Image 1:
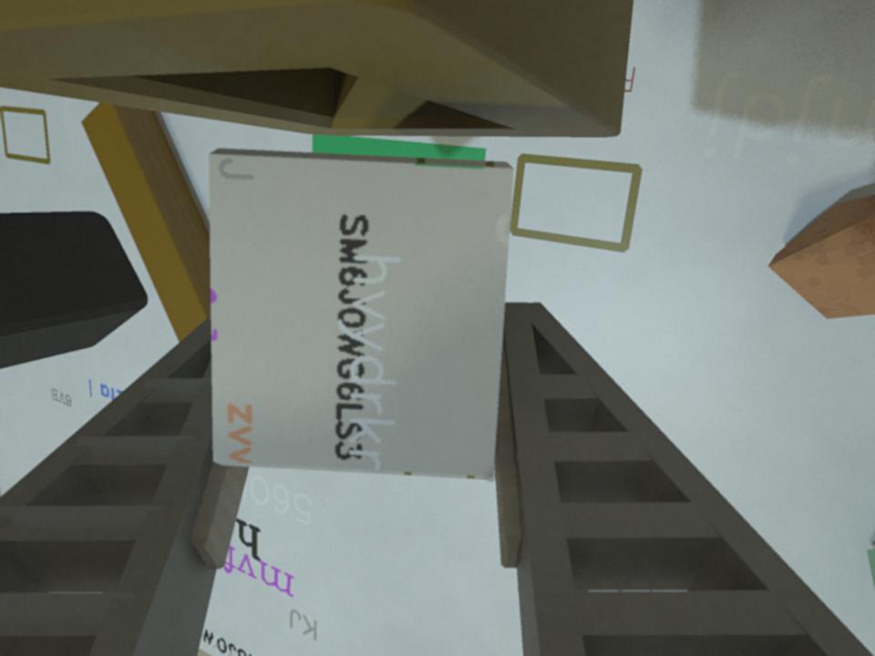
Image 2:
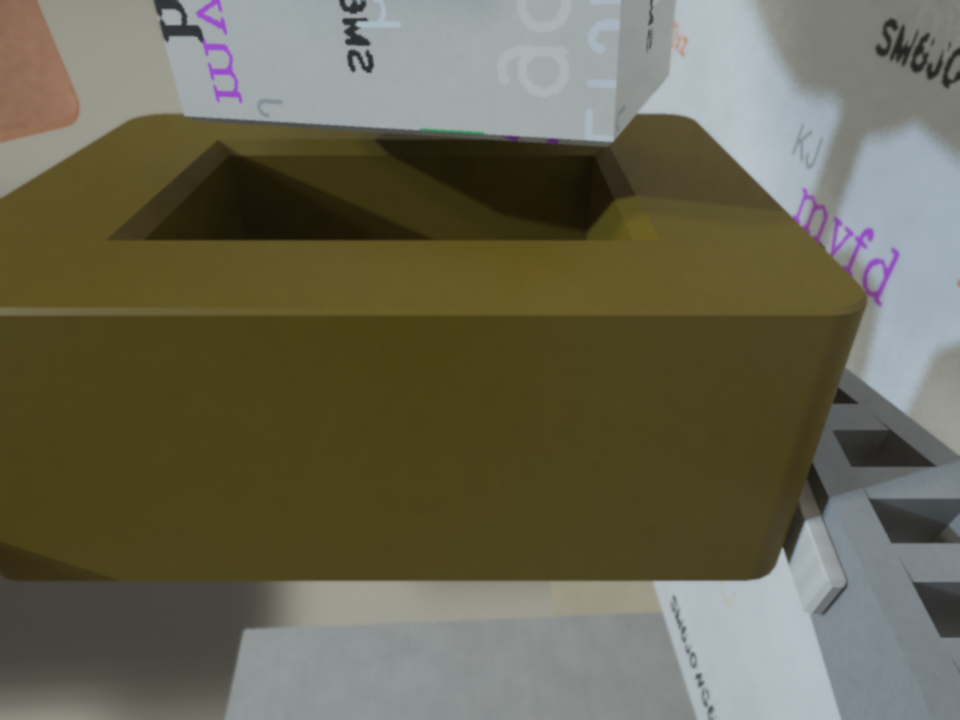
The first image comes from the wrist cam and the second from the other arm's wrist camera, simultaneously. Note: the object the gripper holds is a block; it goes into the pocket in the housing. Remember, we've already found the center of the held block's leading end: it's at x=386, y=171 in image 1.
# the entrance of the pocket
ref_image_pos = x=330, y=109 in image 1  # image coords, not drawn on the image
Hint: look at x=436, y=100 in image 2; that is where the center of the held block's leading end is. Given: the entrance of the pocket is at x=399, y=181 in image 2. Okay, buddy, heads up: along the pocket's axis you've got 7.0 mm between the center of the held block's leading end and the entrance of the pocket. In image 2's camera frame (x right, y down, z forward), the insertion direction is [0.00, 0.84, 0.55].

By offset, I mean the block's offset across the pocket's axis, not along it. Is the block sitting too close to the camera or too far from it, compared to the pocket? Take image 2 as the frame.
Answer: Too far
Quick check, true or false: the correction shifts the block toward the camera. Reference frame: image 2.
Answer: True
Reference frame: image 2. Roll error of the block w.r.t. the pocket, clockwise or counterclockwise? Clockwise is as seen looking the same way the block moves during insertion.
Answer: clockwise
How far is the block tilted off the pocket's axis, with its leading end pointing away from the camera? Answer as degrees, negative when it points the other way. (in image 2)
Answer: -0.8
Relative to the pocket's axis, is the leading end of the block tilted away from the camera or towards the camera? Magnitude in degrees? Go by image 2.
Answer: 0.8 degrees towards
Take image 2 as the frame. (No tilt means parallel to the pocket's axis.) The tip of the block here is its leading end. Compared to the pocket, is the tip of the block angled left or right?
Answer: Right.
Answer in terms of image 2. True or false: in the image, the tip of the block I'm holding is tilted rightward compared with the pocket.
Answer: True
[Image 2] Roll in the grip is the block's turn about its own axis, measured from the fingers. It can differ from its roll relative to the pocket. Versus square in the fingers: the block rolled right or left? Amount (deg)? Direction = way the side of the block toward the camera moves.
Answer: 0.2 degrees right
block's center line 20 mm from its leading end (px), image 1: x=381, y=329
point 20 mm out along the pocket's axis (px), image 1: x=330, y=275
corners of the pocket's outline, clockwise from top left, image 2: x=129, y=233, x=226, y=143, x=595, y=143, x=639, y=233
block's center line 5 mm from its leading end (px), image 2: x=432, y=50
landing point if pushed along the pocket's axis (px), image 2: x=438, y=164
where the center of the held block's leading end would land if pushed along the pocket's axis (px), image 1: x=387, y=112
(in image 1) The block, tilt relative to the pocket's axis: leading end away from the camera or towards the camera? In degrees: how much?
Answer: 2.6 degrees away
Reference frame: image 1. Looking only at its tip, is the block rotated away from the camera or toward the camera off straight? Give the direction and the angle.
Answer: Away from the camera, 2.6°
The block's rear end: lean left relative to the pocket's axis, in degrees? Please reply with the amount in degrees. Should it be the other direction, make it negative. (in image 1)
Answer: 0.9
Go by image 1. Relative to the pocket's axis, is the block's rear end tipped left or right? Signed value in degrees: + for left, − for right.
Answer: 0.9
